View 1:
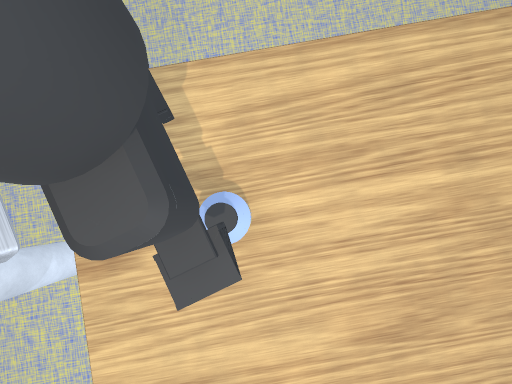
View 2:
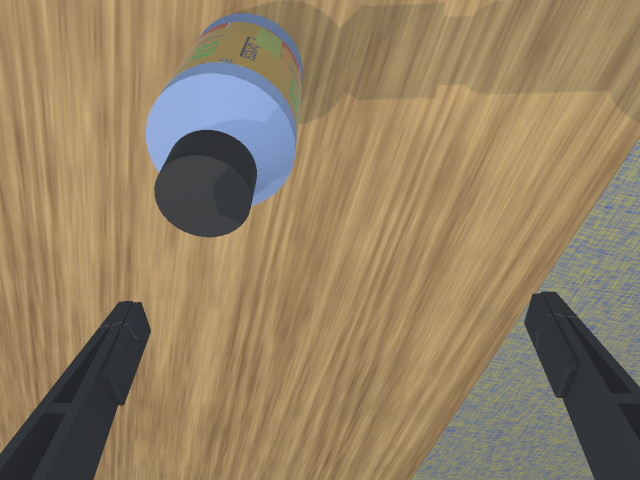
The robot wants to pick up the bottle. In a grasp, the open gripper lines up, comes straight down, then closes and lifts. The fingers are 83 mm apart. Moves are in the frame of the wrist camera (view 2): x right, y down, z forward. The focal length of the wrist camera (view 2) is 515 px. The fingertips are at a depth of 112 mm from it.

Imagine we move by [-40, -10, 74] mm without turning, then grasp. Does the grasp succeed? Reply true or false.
false
